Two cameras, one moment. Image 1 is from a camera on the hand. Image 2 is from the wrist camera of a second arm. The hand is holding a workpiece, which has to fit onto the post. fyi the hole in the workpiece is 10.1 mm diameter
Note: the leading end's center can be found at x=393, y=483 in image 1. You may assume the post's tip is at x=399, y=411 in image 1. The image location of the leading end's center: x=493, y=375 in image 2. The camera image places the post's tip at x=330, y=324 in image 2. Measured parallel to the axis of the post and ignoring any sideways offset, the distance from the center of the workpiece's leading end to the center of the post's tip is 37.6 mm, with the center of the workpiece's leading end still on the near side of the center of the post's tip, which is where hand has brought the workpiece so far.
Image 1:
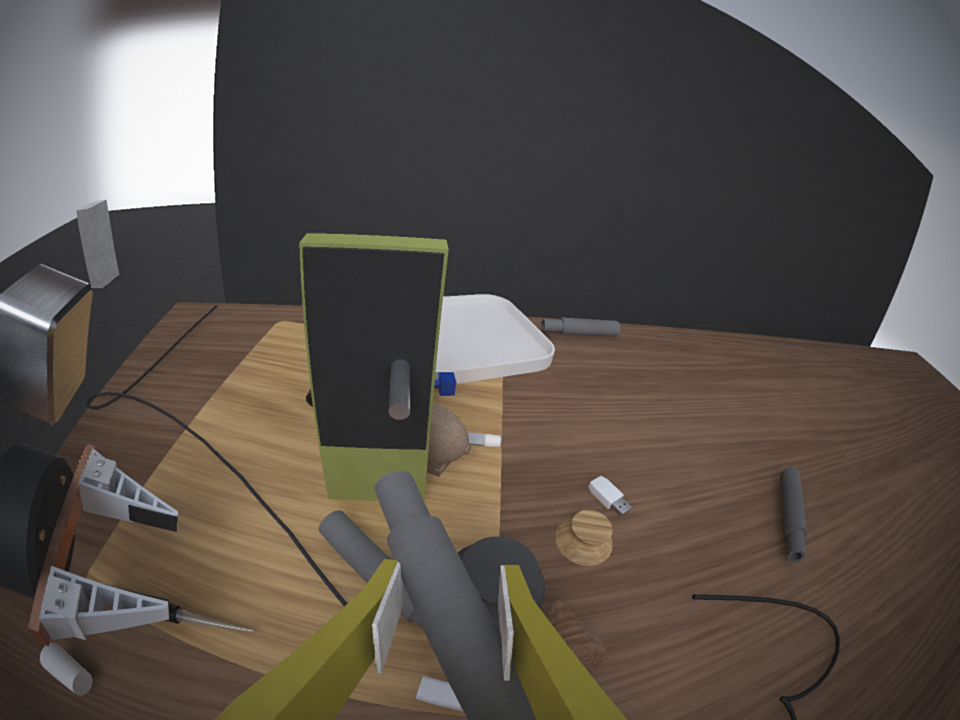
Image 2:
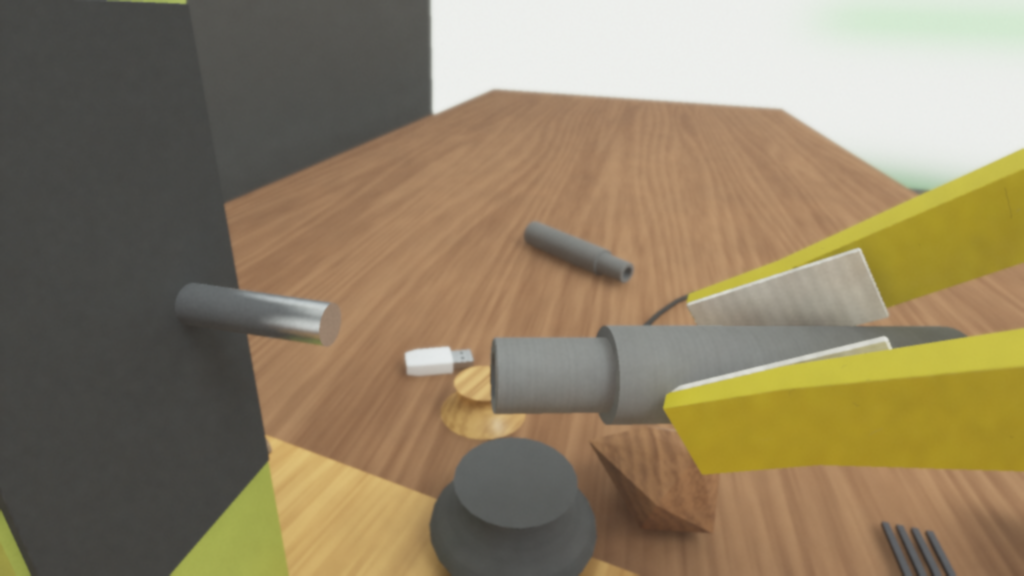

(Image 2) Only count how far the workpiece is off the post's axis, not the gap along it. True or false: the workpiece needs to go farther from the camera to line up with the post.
False

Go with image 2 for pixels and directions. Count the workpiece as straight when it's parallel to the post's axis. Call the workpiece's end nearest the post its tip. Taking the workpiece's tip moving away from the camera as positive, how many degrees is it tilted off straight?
-16°

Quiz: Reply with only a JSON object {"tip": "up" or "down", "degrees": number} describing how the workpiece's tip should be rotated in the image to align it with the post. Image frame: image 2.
{"tip": "up", "degrees": 9}

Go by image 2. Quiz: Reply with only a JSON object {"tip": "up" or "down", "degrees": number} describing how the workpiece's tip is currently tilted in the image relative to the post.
{"tip": "down", "degrees": 9}

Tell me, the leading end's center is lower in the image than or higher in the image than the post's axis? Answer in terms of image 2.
lower
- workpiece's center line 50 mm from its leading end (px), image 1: x=442, y=594
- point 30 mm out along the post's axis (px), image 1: x=398, y=460
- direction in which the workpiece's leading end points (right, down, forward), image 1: [-0.43, -0.54, 0.73]
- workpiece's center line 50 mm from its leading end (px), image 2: x=718, y=373
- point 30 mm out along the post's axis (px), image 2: x=461, y=344
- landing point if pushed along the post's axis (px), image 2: x=328, y=349
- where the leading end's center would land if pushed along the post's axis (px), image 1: x=394, y=420

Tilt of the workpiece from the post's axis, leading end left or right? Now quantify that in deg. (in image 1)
left, 18°

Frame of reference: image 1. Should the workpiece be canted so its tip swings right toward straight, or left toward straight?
Right
